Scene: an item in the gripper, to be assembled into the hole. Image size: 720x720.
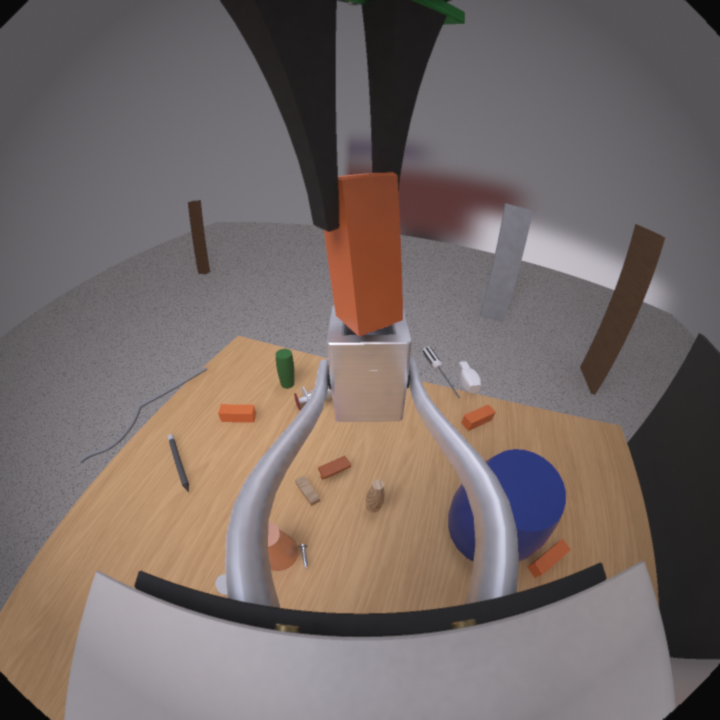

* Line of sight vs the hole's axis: 59.3 degrees
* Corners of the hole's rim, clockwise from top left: (345, 309), (390, 309), (394, 333), (343, 334)
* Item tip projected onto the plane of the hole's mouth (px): (368, 328)
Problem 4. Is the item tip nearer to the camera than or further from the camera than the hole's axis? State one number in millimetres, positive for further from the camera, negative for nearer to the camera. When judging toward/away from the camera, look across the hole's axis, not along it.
-5.5
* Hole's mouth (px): (368, 320)
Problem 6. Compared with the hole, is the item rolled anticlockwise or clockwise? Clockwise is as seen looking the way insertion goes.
Anticlockwise
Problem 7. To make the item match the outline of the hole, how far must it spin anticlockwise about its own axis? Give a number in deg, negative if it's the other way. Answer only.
-29.4
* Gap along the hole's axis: 3.8 mm
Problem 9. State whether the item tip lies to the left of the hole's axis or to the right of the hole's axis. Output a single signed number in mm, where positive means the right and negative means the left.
0.1
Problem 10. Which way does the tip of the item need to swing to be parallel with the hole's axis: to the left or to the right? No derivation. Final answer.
Left
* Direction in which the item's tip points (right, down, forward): [0.09, 0.82, 0.57]
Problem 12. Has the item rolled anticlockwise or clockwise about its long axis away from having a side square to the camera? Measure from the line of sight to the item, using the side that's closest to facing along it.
Anticlockwise
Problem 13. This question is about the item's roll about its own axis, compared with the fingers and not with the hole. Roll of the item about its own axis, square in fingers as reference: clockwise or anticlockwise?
Clockwise
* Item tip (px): (368, 319)
